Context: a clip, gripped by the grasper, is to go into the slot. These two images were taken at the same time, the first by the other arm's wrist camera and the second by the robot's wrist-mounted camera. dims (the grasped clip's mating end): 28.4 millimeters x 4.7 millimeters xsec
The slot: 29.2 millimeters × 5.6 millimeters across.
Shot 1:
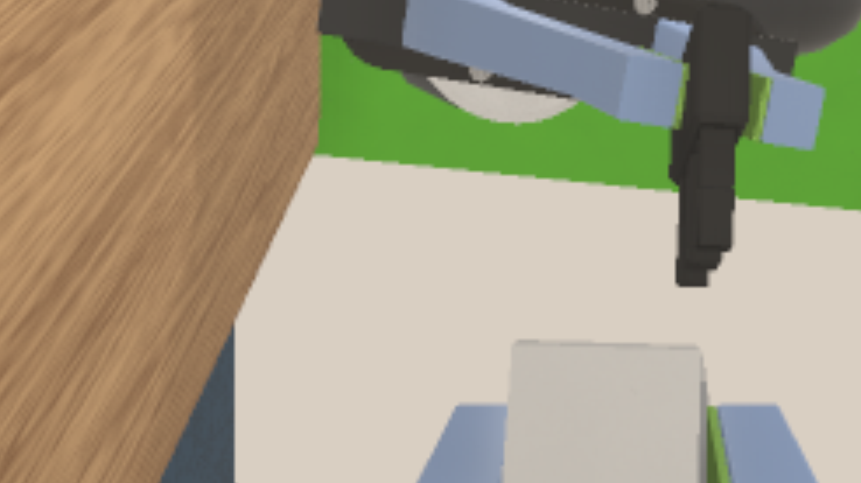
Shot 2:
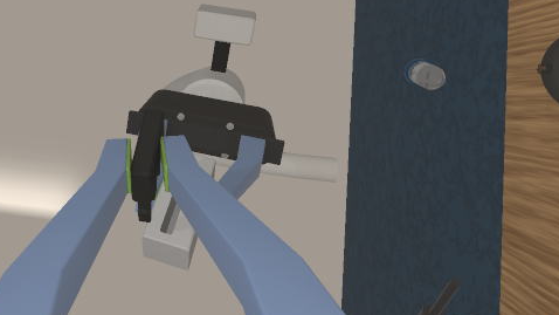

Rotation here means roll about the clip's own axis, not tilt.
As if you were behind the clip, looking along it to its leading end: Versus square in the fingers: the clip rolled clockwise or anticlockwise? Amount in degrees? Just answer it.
12° clockwise
